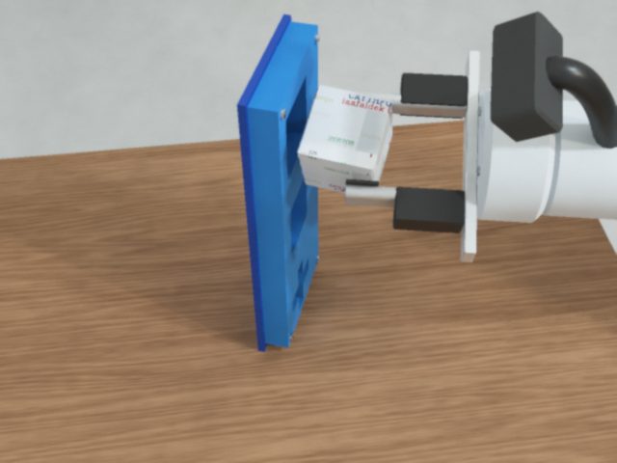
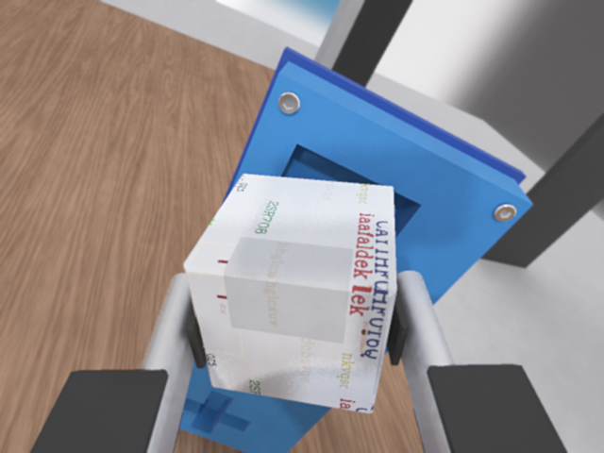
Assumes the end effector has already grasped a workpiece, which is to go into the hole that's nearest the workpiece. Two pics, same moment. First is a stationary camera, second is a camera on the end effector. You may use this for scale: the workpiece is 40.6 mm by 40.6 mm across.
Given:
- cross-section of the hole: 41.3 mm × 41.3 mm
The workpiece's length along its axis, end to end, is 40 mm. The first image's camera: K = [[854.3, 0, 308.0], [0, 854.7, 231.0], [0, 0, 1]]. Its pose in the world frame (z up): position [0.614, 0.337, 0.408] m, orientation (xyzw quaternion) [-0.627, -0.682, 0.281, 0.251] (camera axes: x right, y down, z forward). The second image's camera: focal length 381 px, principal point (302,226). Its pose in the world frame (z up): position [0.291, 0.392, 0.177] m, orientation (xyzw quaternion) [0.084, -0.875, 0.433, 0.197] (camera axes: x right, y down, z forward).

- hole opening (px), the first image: (296,128)
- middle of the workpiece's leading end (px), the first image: (310,135)
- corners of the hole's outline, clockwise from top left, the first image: (305,75), (306,134), (287,181), (285,121)
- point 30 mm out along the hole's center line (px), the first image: (350,136)
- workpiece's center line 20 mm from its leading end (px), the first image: (346,143)
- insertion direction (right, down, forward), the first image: [-0.97, -0.17, 0.18]
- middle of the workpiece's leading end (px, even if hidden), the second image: (314,238)
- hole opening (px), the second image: (328,226)
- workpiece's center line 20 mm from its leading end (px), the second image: (303,284)
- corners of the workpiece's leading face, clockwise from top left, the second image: (247,175), (389,187), (373,293), (256,278)
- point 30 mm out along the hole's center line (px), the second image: (320,291)
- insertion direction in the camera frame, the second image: [0.13, -0.55, 0.83]
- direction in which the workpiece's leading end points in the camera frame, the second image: [0.18, -0.57, 0.81]
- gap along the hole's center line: 8.8 mm
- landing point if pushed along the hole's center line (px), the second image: (317,222)
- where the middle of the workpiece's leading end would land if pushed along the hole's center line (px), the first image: (295,133)

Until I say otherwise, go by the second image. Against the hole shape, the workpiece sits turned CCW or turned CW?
CCW

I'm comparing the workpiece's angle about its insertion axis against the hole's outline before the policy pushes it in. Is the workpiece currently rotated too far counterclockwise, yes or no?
Yes.

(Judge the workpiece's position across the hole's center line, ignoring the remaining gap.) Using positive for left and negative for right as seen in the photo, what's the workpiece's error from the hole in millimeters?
+3.6 mm

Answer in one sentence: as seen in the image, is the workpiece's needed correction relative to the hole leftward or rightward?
Its needed correction is rightward.

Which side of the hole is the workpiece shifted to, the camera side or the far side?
The camera side, 0.8 mm.

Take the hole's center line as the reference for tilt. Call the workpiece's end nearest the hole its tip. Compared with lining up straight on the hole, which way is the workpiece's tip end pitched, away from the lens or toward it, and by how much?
Toward the lens, 1.6°

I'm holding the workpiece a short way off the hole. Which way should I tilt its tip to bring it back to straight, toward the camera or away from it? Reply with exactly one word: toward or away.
away

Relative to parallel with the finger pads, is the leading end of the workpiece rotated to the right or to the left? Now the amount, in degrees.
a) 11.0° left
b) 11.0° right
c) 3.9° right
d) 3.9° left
b

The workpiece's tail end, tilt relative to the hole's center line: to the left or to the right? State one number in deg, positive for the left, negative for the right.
2.7

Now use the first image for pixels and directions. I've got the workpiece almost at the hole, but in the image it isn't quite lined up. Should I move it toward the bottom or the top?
top
